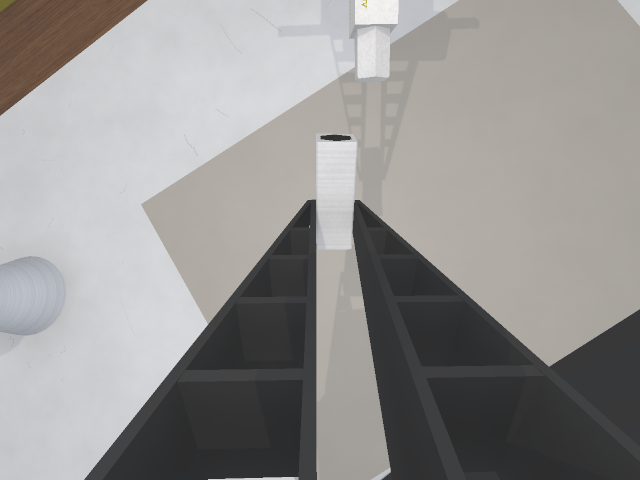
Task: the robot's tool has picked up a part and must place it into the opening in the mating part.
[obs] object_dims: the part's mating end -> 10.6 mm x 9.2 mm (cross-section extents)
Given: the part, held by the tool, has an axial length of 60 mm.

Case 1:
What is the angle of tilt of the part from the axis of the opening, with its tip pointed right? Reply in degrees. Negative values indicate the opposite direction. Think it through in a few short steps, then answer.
Tip at (371, 79)
10 mm back along its center line: (371, 41)
If it were straight, that would be at (374, 40)
The difference has a component of 2.2 px left
At about 3.54 px/mm, that's 2.2 / 3.54 = 0.6 mm
Its tail end leans asin(0.6 / 10) = 3° that way, so its tip points right
So: 3
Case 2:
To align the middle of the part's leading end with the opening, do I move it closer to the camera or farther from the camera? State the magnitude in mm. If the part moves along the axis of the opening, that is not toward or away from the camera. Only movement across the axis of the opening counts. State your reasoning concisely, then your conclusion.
Tip at (371, 79), opening at (335, 137)
Gap along the axis ≈ 16.1 mm
Pushed straight in, it lands at (367, 135)
Its miss has a component of 2.9 px farther from the camera
Scale that way ≈ 0.59 px/mm
Offset = 2.9 / 0.59 = 4.9 mm
So: Closer, 4.9 mm
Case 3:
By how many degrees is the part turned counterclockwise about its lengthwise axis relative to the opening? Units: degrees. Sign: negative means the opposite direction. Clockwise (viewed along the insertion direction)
1
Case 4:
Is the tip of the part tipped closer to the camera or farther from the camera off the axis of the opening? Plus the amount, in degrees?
Closer, 10 deg
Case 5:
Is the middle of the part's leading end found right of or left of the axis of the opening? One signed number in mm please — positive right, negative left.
9.9
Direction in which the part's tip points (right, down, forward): [0.03, 0.96, 0.28]
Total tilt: 11 deg
